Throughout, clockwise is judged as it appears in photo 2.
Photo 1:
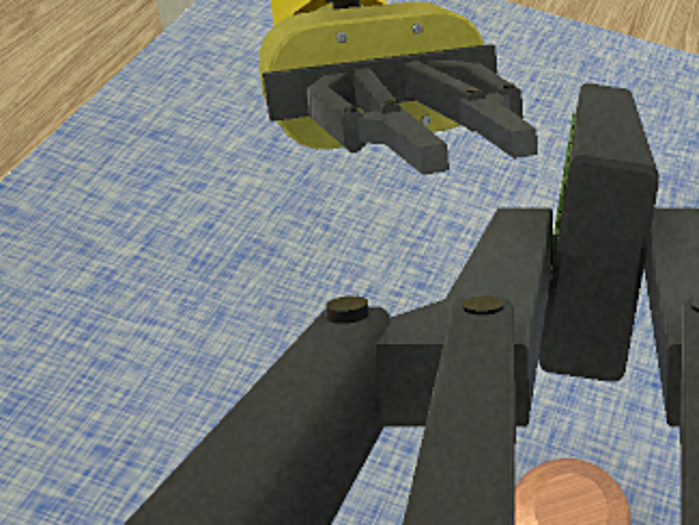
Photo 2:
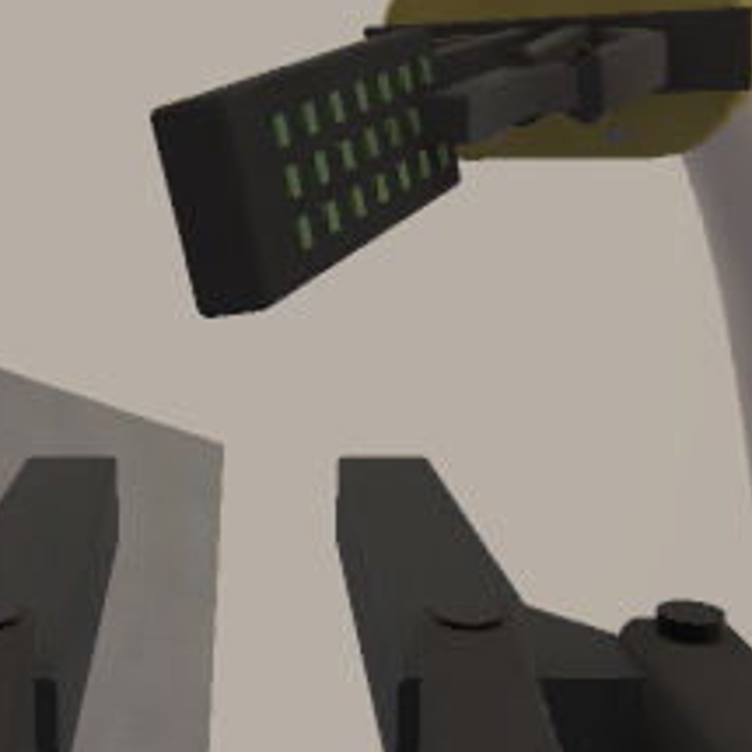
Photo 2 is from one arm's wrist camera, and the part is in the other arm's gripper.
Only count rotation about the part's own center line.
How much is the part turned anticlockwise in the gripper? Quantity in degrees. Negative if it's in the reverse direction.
+9
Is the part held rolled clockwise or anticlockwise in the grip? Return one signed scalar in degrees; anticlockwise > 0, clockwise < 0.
+9
